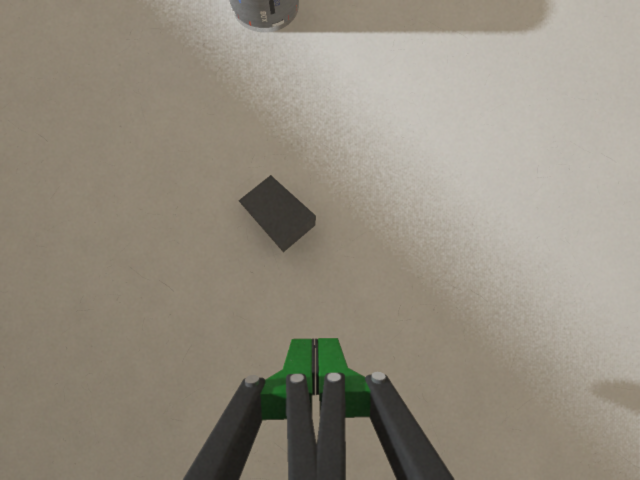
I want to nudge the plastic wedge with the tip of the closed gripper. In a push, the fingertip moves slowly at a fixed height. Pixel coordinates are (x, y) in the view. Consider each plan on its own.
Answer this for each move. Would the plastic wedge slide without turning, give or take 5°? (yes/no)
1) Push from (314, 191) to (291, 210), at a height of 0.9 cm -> yes
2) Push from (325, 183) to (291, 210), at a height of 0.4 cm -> yes
